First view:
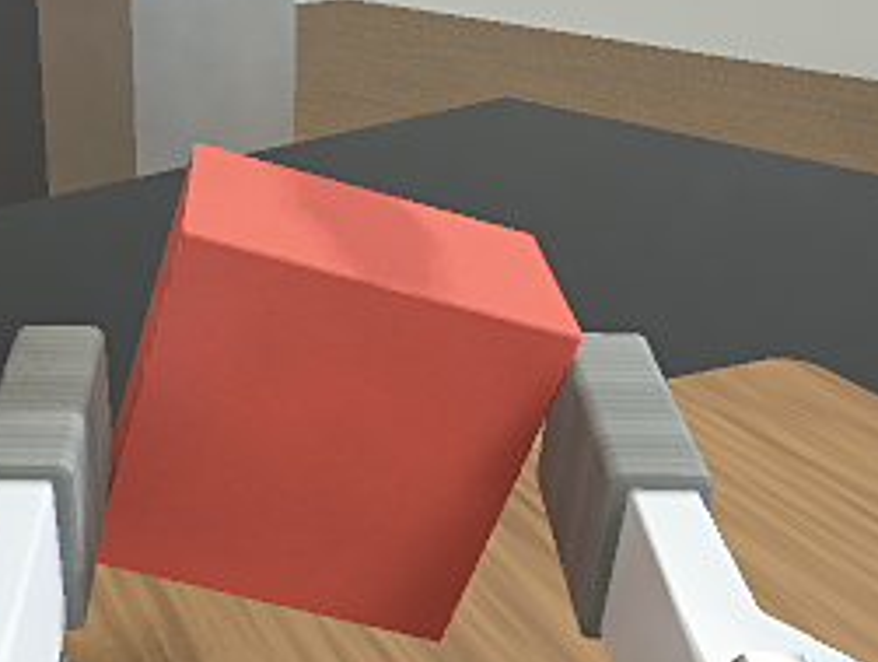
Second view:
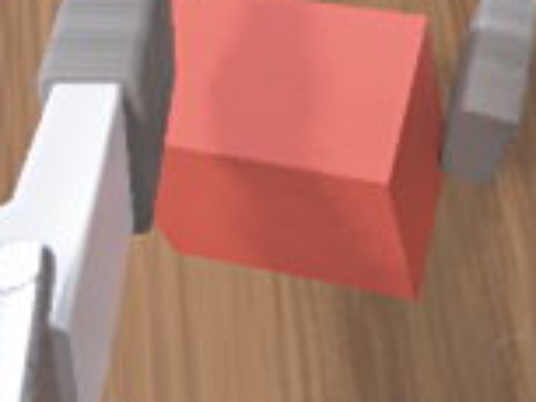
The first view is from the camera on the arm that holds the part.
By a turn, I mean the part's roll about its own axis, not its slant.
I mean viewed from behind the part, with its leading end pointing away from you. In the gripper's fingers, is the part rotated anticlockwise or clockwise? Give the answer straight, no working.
Clockwise
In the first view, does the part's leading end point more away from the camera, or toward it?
Away
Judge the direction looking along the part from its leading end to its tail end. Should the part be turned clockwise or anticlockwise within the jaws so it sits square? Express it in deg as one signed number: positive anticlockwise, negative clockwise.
-16
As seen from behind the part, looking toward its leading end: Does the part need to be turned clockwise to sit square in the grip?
No
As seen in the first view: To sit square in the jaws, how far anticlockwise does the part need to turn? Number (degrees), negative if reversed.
16
